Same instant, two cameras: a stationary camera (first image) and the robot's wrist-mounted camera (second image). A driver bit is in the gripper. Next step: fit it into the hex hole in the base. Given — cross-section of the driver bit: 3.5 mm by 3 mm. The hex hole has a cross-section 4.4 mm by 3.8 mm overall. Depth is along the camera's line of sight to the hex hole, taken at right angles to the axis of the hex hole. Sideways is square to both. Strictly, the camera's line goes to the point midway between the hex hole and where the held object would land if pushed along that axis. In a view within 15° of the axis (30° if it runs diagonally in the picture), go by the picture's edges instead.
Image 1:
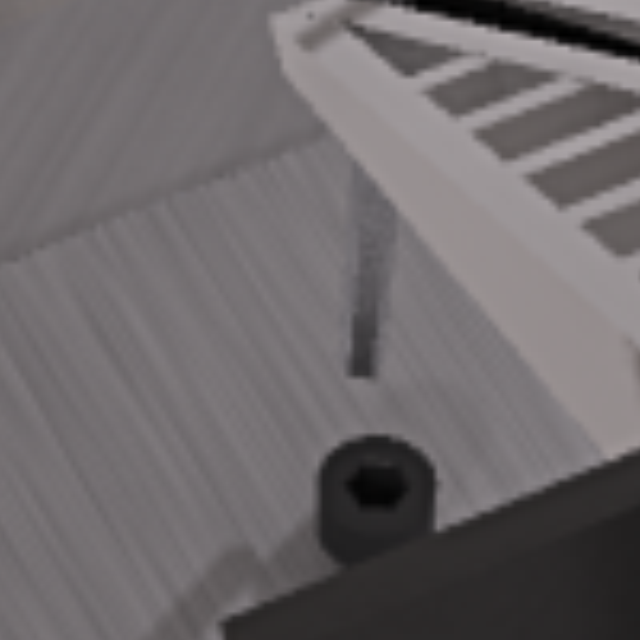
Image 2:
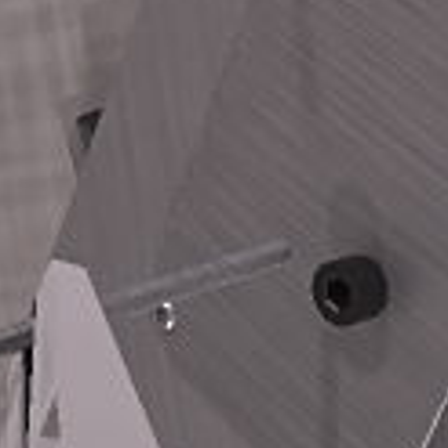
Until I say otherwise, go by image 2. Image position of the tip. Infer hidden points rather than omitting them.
(283, 251)
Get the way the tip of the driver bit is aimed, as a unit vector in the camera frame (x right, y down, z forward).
[0.71, -0.07, 0.70]
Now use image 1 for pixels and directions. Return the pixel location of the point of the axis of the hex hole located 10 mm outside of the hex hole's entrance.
(380, 403)
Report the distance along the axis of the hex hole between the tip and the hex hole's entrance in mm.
4 mm
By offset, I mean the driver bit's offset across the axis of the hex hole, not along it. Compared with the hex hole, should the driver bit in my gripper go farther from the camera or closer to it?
It should go closer to the camera.
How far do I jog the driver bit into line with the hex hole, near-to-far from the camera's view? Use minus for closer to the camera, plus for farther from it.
-8 mm
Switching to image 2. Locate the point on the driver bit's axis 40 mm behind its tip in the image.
(62, 323)
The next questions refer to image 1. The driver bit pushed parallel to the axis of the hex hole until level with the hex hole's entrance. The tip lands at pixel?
(359, 397)
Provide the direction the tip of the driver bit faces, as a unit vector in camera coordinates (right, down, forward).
[-0.06, 0.55, 0.83]
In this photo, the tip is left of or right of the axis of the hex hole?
Left
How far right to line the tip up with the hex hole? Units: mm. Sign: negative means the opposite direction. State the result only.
2
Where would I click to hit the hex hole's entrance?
(376, 484)
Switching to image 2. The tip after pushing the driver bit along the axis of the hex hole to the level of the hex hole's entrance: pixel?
(305, 245)
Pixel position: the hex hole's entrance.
(337, 294)
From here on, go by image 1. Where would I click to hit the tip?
(360, 363)
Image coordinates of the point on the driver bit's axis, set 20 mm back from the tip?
(373, 204)
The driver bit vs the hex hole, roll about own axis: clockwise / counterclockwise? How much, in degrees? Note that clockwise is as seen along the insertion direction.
Unclear from this view: probably between 16 deg clockwise and 16 deg counterclockwise. A closer look or another angle would help.
